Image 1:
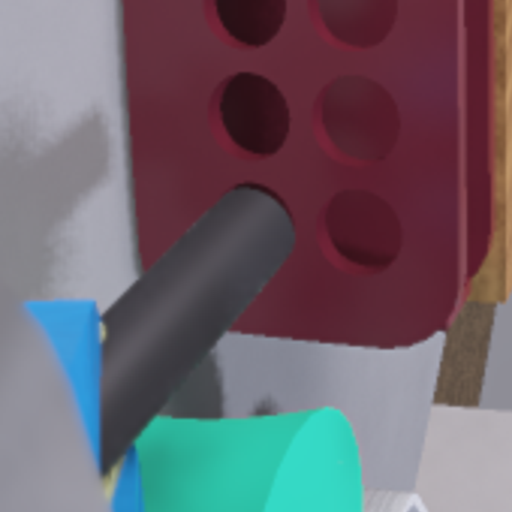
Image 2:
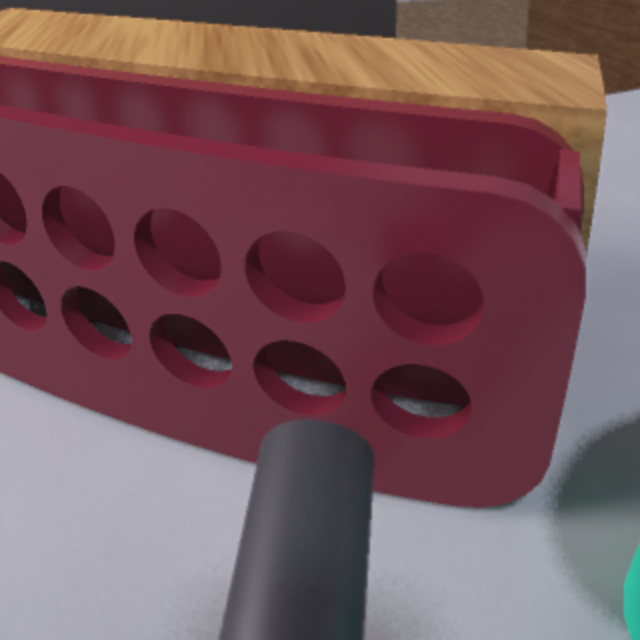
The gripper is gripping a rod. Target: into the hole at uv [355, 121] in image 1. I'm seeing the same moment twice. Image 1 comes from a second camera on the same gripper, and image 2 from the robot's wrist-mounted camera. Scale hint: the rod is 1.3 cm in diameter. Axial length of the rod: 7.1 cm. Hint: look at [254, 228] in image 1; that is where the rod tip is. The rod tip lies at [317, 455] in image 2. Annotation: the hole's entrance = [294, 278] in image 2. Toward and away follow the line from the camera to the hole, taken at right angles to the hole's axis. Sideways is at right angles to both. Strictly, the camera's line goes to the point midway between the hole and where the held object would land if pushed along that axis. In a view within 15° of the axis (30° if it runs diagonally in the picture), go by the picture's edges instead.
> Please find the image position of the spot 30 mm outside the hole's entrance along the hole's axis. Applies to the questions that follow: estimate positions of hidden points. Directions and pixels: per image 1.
[285, 164]

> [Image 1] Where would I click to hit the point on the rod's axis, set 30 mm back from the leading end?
[148, 342]

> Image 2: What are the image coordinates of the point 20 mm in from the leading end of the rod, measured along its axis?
[296, 605]

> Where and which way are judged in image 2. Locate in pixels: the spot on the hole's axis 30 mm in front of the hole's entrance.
[194, 417]

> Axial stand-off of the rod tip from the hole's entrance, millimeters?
24.0 mm

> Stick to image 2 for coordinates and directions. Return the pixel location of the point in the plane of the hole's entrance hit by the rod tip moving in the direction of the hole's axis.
[372, 338]

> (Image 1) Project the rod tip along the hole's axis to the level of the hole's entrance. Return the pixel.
[311, 187]

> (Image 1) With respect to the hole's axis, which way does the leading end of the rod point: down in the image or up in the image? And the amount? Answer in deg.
Up, 13°

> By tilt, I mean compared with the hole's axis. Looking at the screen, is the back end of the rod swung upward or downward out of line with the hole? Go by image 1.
downward

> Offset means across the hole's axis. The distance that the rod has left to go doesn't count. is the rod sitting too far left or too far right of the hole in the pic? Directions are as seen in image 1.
too far left

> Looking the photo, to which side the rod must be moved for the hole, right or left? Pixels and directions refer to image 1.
Right

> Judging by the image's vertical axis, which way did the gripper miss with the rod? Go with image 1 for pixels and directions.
Down
